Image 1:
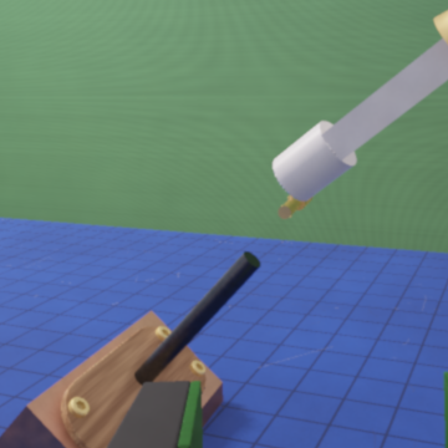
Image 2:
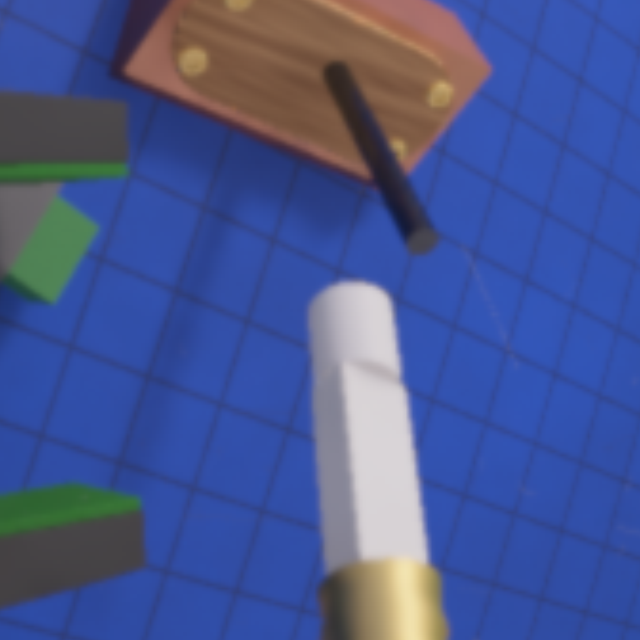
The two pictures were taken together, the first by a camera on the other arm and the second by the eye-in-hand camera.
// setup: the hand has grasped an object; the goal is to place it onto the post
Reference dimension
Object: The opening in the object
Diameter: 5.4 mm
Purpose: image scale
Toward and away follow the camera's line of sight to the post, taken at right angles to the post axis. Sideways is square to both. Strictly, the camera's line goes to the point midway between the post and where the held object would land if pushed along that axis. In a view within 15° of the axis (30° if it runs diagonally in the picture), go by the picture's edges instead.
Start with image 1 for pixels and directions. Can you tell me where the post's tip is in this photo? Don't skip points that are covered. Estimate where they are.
(252, 259)

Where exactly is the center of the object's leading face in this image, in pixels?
(290, 180)

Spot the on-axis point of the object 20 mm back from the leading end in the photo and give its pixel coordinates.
(373, 115)

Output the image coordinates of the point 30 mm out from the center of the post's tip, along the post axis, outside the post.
(336, 167)

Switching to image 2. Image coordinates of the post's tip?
(422, 242)

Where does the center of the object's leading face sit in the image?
(349, 309)

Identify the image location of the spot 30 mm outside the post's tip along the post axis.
(496, 390)

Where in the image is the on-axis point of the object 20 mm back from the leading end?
(364, 447)

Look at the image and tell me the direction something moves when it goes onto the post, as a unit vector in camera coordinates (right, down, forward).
[-0.25, -0.66, 0.71]

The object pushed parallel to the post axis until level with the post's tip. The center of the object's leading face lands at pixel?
(286, 161)

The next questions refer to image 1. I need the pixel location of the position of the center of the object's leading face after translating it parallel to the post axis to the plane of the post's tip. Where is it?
(196, 285)

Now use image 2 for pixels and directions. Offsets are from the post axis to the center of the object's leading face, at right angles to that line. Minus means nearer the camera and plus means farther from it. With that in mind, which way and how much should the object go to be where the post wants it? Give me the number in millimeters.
+24.9 mm

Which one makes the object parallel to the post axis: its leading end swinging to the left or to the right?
Left

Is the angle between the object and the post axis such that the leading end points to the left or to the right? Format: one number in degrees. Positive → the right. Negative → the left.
+12
